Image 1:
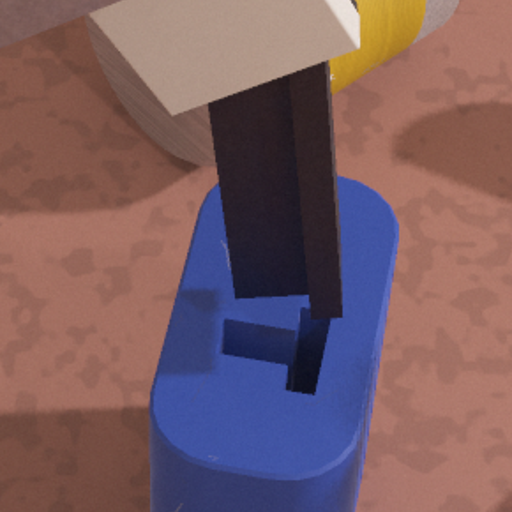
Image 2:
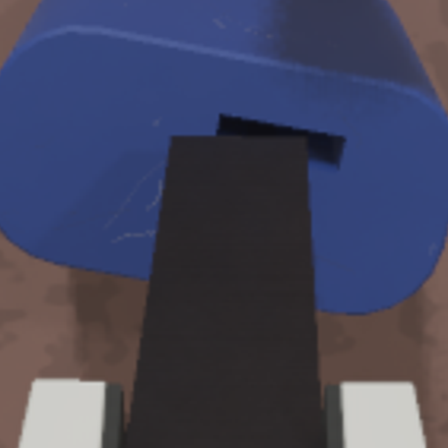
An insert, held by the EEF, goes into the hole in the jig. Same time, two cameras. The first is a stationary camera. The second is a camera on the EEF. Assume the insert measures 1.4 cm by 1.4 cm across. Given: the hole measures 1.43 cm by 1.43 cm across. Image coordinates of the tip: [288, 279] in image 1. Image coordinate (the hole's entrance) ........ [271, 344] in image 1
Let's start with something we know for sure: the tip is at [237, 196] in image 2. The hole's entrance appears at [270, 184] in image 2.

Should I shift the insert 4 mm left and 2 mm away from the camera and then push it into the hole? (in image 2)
Not yet. That move goes the wrong way. Tilt the insert's back end 7° towards the camera, pivoting on its tip. Twist it 10° clockwise, as seen from its back end. Move the insert 4 mm right and 2 mm away from the camera. Then push it straight in.
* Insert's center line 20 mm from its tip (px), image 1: [277, 172]
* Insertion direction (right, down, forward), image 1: [0.00, 0.52, 0.86]
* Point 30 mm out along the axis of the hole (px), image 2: [279, 289]
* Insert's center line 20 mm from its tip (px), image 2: [233, 290]
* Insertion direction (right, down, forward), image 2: [-0.01, -0.35, 0.94]
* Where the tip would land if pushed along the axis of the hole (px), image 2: [237, 169]
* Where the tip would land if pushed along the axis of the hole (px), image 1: [284, 322]
